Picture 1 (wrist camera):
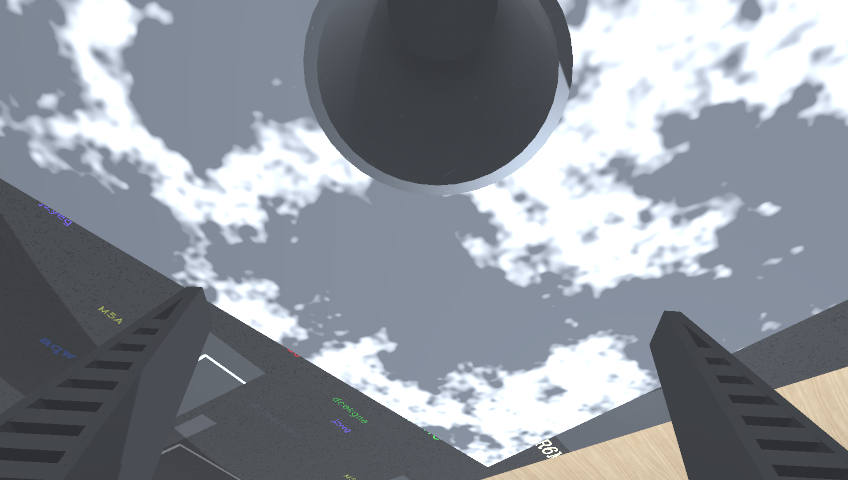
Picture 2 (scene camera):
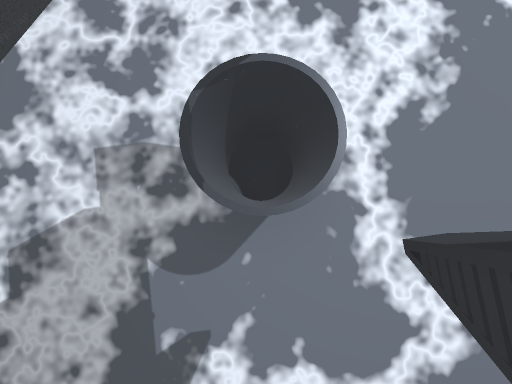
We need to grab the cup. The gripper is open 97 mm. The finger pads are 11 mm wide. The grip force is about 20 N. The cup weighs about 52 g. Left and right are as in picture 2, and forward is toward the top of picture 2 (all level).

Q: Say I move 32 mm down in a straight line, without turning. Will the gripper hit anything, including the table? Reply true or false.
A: false
